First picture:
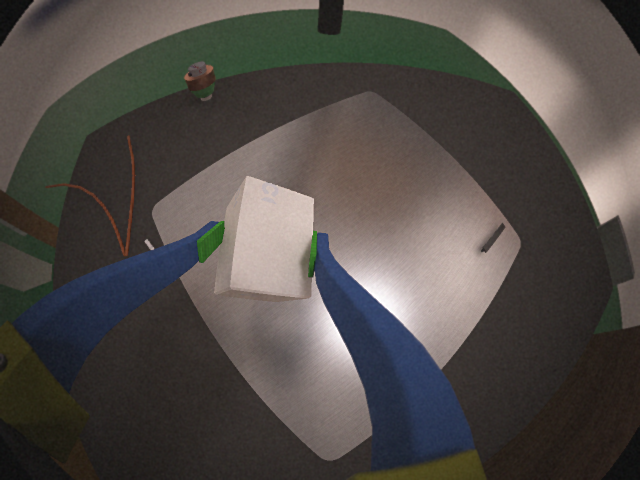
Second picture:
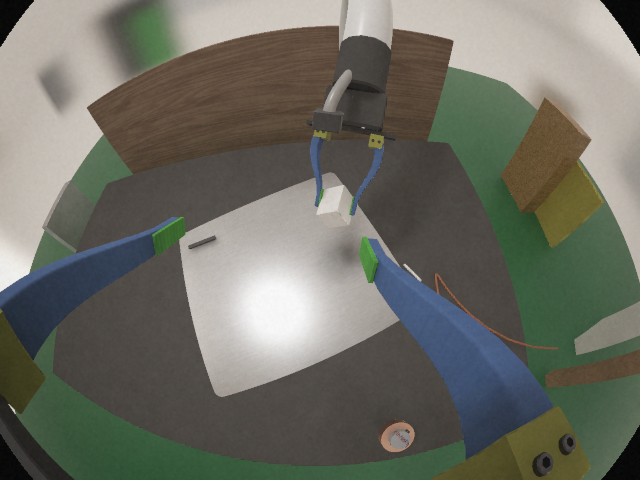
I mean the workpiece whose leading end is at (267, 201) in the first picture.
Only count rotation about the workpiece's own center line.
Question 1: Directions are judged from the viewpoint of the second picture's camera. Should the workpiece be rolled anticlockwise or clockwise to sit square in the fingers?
Clockwise

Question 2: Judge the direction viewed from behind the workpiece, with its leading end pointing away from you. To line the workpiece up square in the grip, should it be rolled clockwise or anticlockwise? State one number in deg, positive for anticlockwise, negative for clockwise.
+31

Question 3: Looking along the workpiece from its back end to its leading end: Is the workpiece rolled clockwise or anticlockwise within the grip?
Clockwise

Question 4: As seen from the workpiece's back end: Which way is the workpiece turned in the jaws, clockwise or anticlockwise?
Clockwise
